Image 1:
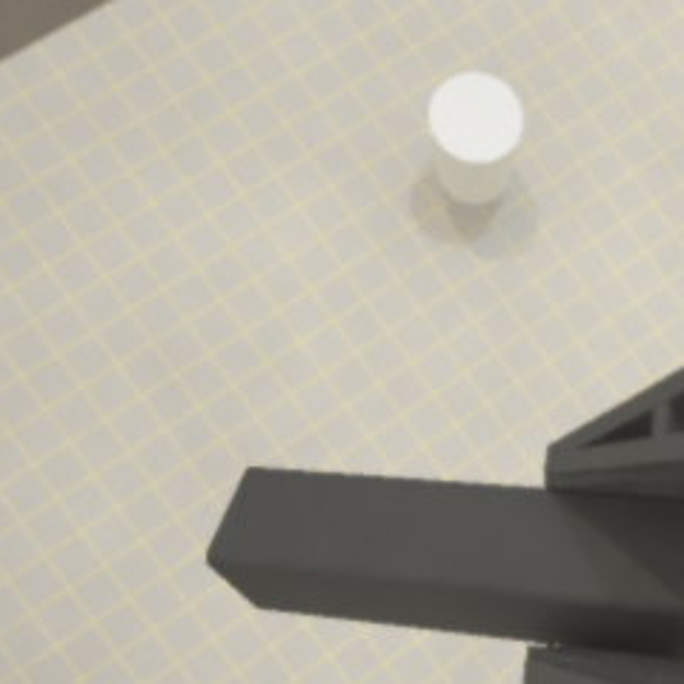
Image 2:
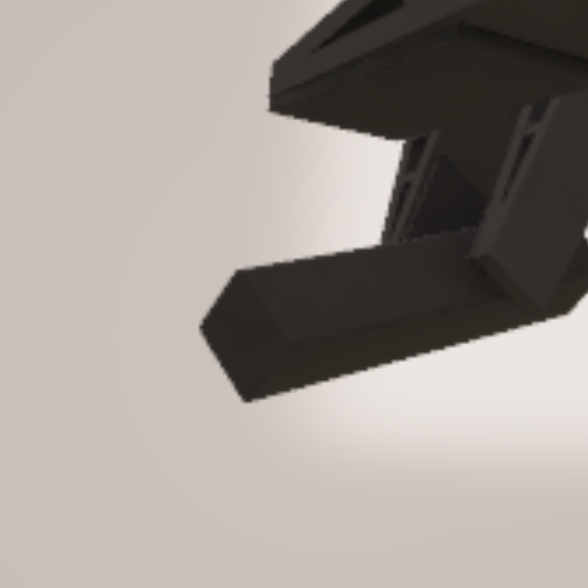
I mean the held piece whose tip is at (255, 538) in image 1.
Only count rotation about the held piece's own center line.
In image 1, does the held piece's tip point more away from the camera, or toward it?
Away

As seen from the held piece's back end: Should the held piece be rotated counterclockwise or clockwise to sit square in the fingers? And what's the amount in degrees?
27° counterclockwise
